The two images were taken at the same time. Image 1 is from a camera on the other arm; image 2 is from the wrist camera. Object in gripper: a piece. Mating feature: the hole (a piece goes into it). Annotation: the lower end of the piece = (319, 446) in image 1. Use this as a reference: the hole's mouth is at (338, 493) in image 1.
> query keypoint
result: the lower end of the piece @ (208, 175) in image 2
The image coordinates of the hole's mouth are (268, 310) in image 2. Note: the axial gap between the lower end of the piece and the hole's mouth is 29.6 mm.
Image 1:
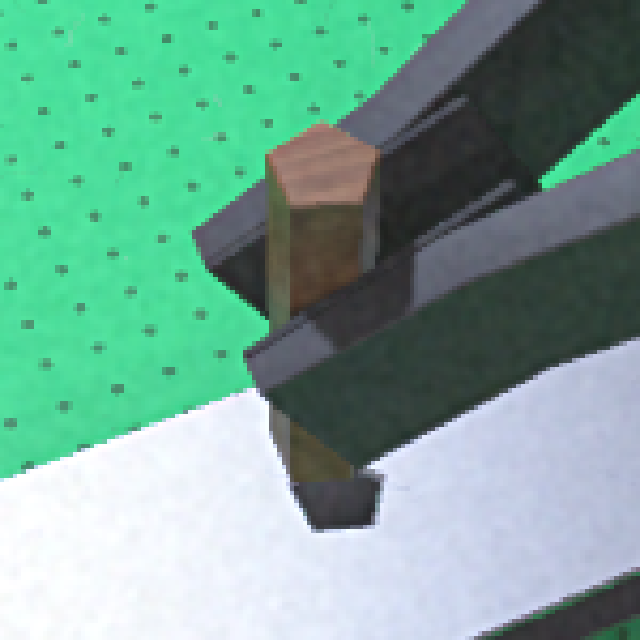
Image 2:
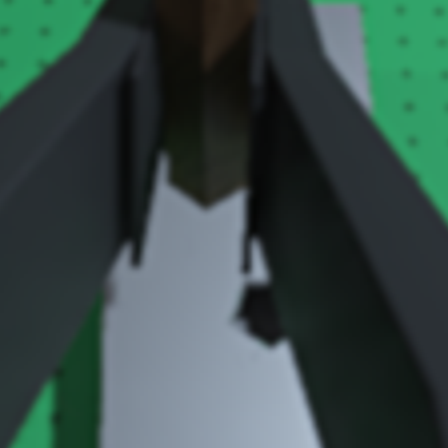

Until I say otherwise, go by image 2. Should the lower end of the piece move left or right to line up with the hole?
right
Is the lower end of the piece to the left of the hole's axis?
yes
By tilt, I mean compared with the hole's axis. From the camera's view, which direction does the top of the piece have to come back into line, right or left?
Right
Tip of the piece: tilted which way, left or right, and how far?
1.8° to the right
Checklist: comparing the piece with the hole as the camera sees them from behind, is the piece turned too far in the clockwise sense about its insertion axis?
Yes
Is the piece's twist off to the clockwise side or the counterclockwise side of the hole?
clockwise
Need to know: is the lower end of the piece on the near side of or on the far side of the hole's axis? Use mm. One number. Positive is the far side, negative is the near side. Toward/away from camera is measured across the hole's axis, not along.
7
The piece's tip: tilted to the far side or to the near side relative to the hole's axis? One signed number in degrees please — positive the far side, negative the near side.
-1.1
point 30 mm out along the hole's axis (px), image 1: (345, 356)
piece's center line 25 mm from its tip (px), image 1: (321, 321)
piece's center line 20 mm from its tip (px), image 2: (207, 95)
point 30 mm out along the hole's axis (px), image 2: (284, 226)
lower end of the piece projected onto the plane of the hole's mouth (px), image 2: (203, 264)
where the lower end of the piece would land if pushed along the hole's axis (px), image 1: (315, 579)
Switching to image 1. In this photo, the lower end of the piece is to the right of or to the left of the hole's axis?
left
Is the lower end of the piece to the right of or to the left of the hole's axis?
left
